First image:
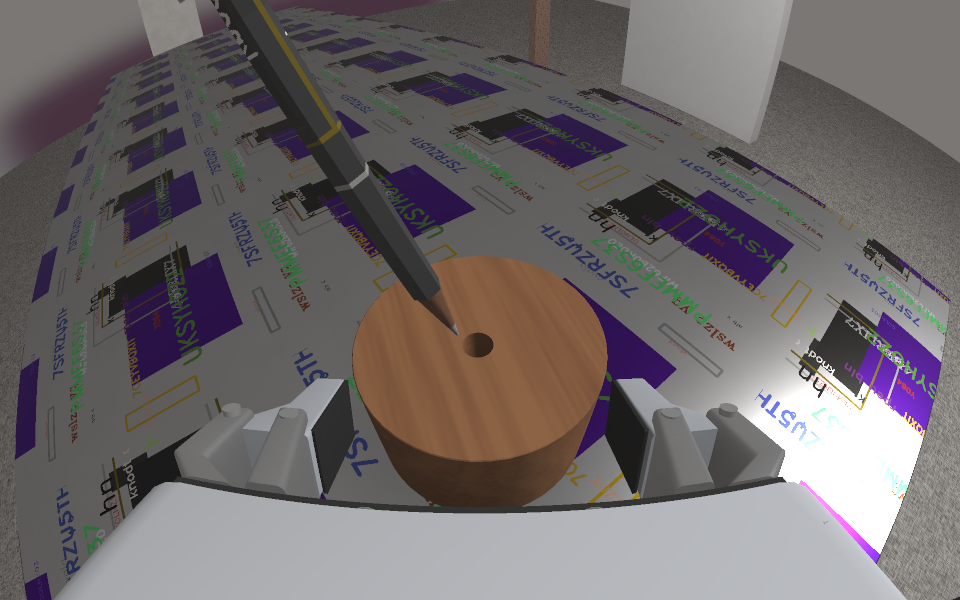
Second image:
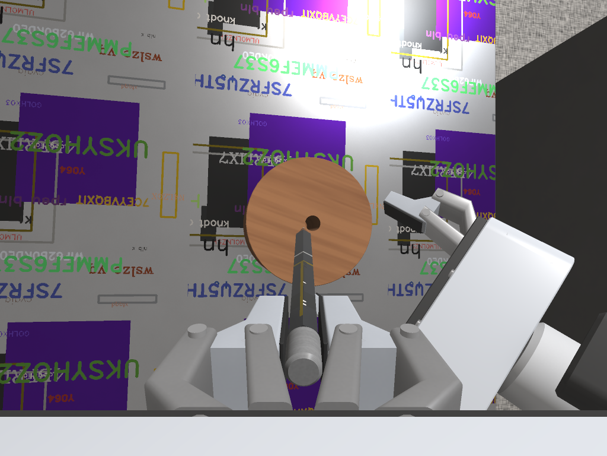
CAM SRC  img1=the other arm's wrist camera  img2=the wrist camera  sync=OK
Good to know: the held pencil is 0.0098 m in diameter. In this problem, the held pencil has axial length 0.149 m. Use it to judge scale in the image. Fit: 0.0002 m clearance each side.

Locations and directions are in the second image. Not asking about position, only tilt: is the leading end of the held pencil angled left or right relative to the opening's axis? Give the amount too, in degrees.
Right, 11 degrees

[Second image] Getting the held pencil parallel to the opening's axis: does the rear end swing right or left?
Right

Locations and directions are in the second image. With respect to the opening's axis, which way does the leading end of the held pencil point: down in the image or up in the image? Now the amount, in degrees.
Up, 16 degrees

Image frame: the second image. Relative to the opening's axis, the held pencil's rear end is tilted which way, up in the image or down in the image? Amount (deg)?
Down, 16 degrees

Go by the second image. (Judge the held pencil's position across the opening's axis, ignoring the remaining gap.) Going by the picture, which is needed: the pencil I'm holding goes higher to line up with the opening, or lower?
higher

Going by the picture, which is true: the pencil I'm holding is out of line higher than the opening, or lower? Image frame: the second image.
lower
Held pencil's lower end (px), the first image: [457, 334]
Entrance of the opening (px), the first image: [477, 344]
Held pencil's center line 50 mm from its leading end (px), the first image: [381, 222]
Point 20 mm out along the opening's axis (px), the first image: [476, 302]
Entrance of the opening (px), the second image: [312, 223]
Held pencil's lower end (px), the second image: [303, 228]
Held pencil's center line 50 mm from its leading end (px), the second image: [303, 251]
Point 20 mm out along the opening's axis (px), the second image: [320, 221]
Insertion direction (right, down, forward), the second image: [-0.19, 0.04, 0.98]
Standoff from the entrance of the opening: 2 mm
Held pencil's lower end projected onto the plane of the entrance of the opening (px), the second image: [303, 228]
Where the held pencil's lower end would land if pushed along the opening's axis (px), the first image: [457, 337]
